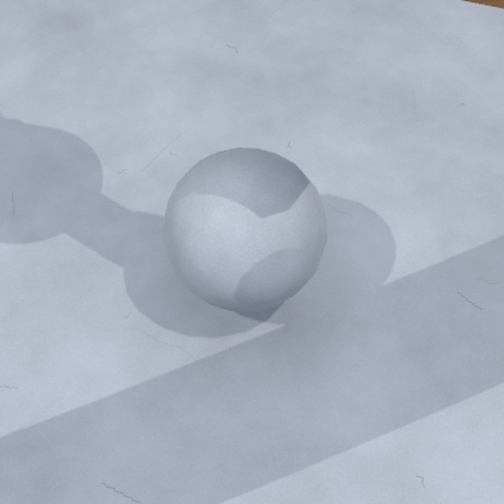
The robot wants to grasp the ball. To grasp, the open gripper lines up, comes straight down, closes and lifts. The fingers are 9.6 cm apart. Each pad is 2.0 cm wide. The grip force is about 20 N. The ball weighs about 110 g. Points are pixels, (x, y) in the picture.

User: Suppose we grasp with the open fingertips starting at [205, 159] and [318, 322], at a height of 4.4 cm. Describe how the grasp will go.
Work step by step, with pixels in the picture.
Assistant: Way in: clear.
The fingers overlap it by 2.7 cm from their tips.
Width at the pads: 6.7 cm
Once gripped, the pads press on it about 10° from head-on.
Weight: about 110 g
Center of mass: [244, 229], 0.1 cm horizontally from the middle of where it's gripped
The pads can hold that.
Answer: It's held firmly, and lifts cleanly.
